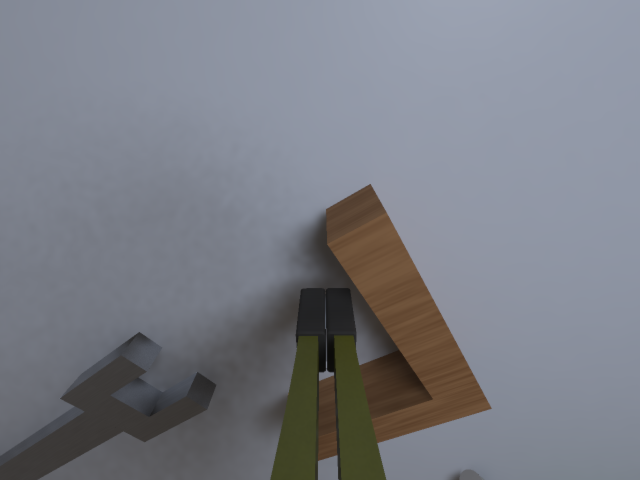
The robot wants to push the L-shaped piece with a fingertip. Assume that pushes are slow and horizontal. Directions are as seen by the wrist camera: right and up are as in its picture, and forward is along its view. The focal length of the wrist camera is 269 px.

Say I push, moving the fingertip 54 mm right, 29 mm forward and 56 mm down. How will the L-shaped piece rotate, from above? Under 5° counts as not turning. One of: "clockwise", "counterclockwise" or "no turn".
no turn
